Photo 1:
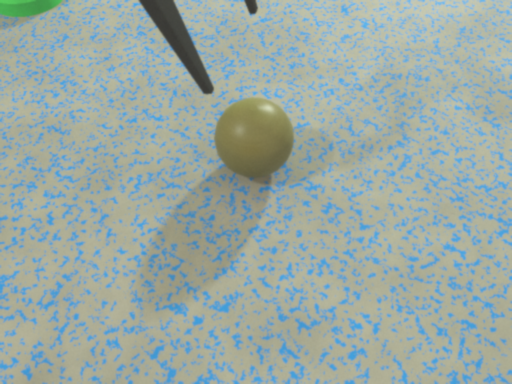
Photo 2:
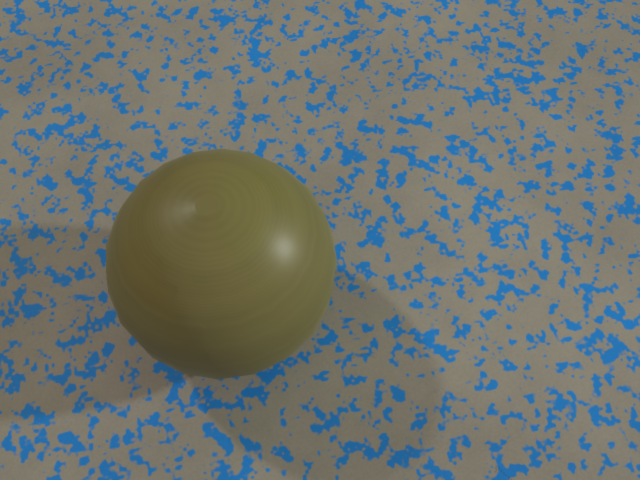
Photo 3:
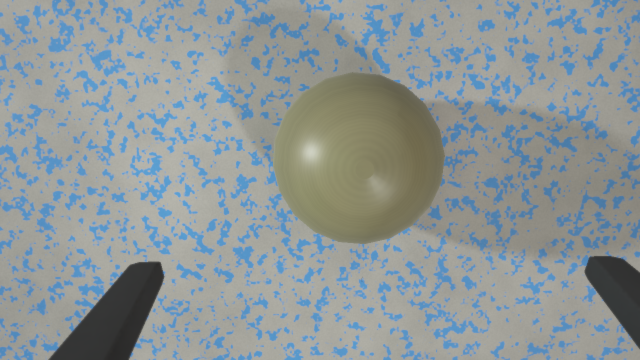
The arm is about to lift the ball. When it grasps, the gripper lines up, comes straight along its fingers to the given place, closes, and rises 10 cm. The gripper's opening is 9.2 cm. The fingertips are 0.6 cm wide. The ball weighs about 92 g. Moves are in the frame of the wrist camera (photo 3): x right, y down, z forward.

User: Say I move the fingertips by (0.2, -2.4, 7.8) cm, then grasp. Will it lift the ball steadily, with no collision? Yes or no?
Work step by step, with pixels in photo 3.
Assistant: Open fingertips: (238, 168) and (473, 165)
Their height above the table: 3.6 cm
Way in: clear.
The fingers overlap it by 3.0 cm from their tips.
Width at the pads: 6.5 cm
Once gripped, the pads press on it about 10° from head-on.
Weight: about 92 g
Center of mass: (357, 158)
The pads can hold that.
Answer: Yes
